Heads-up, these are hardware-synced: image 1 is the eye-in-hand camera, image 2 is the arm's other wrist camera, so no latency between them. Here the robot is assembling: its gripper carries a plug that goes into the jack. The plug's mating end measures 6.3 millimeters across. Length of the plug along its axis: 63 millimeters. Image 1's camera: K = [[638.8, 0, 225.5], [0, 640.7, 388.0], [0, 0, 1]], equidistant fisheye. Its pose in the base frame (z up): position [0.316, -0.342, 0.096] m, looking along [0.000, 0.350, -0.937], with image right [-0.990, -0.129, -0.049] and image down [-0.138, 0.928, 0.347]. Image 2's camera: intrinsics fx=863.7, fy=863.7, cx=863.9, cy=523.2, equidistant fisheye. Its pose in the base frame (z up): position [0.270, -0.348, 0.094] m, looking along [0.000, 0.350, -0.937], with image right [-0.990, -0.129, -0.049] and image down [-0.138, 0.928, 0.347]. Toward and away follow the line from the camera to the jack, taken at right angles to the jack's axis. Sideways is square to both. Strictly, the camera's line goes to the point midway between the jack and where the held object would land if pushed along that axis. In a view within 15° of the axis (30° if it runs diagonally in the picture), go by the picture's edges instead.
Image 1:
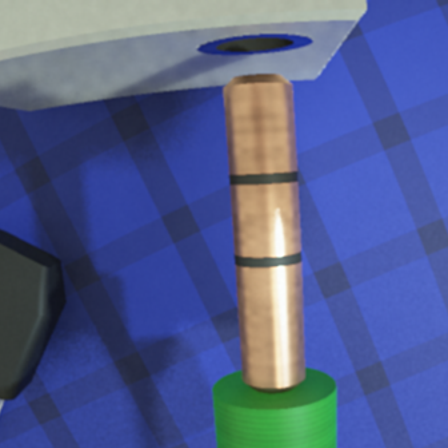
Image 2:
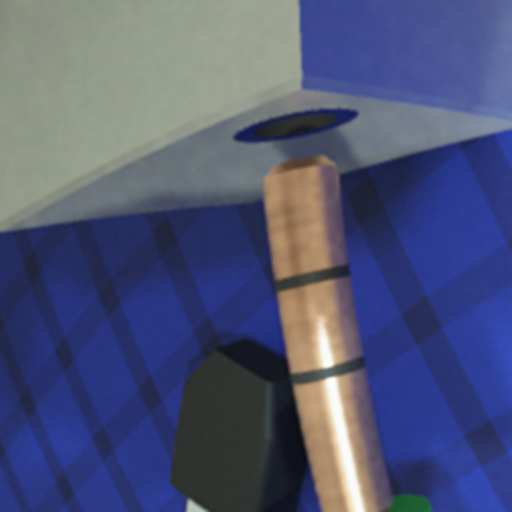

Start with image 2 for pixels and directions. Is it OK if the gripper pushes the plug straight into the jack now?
Yes. It's lined up and straight, so push it straight in.
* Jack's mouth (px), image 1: (255, 44)
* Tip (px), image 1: (257, 76)
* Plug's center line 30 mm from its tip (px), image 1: (274, 385)
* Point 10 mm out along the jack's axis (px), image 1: (263, 149)
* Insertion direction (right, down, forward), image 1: [-0.08, -0.94, -0.34]
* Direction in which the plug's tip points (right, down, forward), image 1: [-0.07, -0.93, -0.36]
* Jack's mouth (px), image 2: (295, 125)
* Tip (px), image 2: (298, 162)
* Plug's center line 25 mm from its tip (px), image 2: (347, 463)
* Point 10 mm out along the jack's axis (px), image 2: (309, 246)
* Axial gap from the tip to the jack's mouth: 3.1 mm
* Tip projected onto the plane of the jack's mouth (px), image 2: (295, 125)
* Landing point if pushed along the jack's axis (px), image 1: (254, 44)
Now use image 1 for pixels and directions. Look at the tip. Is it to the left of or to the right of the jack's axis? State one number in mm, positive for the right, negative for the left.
-0.1
